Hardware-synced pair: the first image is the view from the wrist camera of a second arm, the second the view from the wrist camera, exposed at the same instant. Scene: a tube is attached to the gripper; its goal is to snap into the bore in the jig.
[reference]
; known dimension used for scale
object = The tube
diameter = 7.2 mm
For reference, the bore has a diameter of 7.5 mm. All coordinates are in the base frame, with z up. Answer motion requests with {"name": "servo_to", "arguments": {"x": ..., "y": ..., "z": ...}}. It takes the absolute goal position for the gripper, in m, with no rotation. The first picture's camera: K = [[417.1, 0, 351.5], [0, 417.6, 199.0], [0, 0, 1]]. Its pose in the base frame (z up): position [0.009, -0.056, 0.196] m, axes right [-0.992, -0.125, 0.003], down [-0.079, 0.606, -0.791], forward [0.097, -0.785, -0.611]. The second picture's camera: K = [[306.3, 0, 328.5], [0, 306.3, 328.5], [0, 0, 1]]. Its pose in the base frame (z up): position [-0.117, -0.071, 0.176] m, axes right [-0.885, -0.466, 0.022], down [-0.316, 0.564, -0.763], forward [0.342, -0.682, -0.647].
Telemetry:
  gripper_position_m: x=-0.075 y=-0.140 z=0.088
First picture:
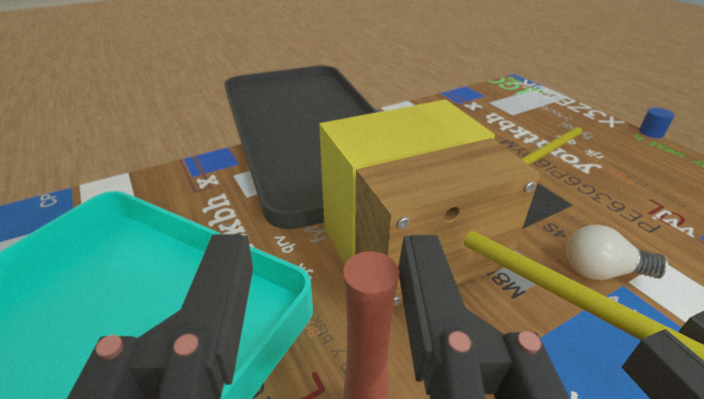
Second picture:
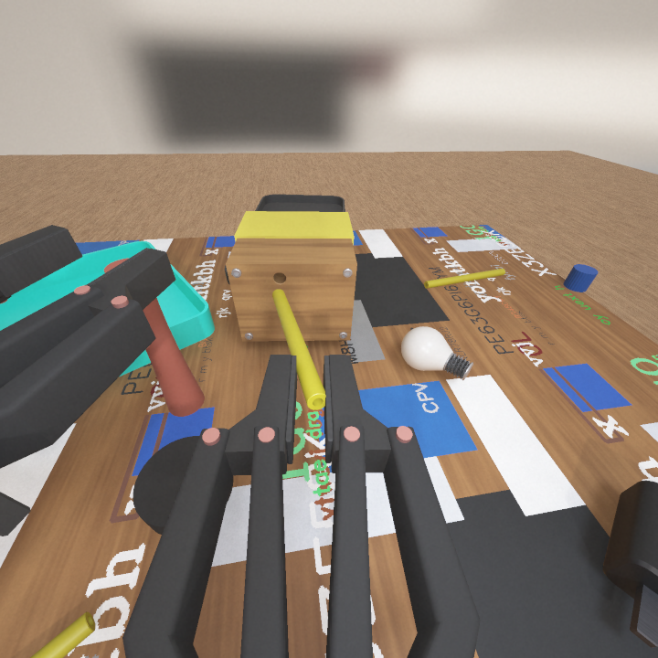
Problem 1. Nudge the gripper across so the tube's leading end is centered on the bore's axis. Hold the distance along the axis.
{"name": "servo_to", "arguments": {"x": -0.075, "y": -0.140, "z": 0.091}}
